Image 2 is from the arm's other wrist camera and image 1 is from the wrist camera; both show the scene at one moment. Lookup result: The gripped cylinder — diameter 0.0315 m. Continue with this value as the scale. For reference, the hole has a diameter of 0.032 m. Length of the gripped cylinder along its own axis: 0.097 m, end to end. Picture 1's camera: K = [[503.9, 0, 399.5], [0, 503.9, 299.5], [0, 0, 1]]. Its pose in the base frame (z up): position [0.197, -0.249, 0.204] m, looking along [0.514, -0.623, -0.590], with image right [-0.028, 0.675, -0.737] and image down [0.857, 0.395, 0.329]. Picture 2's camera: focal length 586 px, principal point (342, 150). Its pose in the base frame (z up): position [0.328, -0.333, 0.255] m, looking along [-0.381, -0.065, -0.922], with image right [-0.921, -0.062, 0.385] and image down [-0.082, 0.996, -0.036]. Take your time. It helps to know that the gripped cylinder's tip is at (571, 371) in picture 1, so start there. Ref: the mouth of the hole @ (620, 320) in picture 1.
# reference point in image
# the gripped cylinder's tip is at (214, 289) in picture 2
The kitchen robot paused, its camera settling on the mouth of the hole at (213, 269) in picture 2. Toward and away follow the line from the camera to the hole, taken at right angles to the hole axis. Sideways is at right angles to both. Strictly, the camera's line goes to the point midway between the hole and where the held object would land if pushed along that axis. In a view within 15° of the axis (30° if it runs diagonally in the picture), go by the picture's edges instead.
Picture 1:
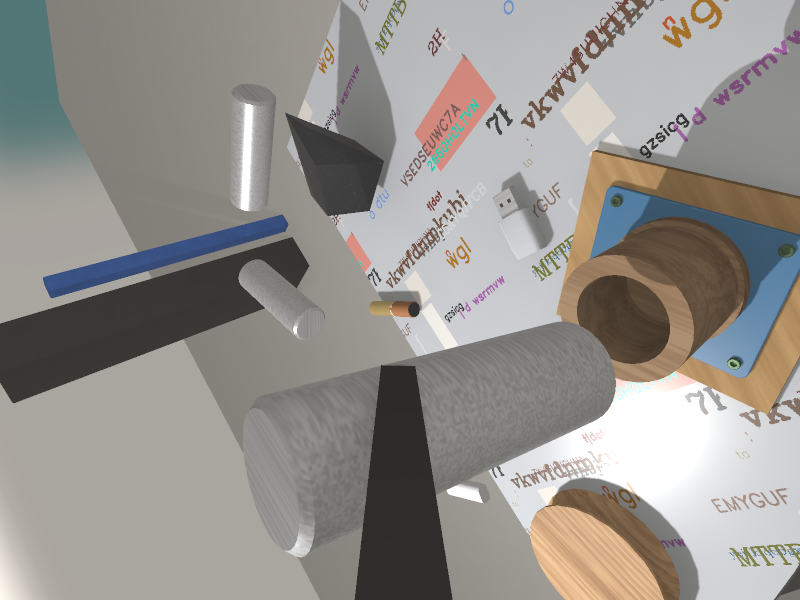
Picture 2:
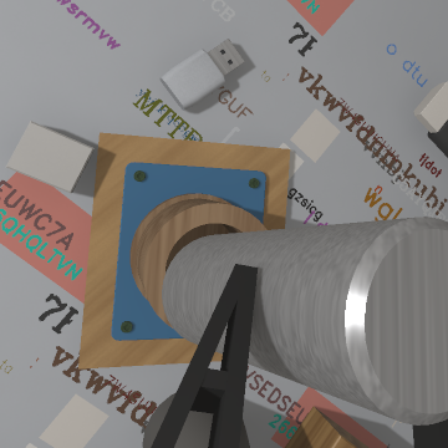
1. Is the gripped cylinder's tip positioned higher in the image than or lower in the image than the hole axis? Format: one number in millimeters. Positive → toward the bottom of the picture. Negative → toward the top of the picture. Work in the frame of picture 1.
3.5
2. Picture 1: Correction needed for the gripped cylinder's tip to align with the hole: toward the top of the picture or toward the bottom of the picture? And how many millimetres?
3.5 mm up
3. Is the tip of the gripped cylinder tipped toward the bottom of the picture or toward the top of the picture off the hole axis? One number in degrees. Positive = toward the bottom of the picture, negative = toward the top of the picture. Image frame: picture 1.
11
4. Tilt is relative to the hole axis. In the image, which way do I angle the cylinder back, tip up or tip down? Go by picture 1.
Tip up
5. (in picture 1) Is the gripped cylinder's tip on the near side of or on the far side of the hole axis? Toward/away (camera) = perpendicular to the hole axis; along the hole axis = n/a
far side
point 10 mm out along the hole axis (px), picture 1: (605, 331)
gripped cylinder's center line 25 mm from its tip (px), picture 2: (248, 293)
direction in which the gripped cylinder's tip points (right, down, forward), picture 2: [-0.54, 0.15, 0.83]
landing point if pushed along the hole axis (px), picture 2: (197, 272)
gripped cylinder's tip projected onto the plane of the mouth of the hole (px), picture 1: (619, 334)
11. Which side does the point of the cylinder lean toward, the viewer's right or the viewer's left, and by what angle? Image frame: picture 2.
The viewer's left, 10°
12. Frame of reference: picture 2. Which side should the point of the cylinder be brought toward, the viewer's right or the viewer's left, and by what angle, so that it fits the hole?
The viewer's right, 10°
